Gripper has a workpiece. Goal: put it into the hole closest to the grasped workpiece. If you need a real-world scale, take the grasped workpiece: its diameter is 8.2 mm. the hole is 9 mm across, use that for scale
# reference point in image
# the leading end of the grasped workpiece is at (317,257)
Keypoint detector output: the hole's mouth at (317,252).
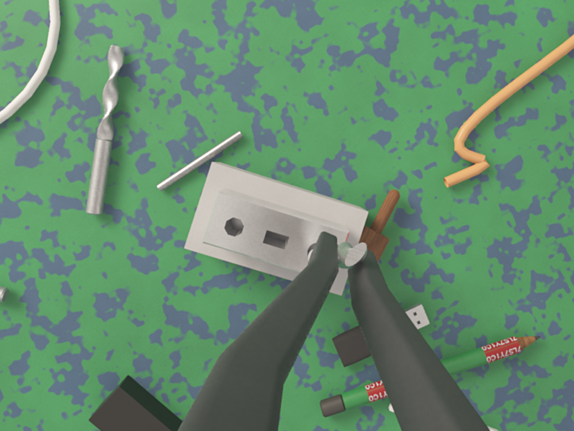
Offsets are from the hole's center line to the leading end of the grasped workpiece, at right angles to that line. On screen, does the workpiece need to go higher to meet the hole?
Yes
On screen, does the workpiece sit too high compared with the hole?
No
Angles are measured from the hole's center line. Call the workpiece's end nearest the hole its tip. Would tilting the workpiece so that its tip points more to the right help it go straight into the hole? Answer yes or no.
yes
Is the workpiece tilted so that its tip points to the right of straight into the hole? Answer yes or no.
no
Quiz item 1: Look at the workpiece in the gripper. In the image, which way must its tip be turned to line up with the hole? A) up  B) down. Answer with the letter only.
A
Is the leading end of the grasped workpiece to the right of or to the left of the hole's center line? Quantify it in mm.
Left, 0.5 mm
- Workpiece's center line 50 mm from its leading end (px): (334,256)
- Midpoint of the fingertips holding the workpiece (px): (342,255)
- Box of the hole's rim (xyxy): [307, 242, 327, 262]
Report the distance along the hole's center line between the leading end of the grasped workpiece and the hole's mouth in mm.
Unclear when looking along the axis: probably 3 to 29 mm. A side view would help.
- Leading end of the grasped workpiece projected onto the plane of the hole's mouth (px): (316,254)
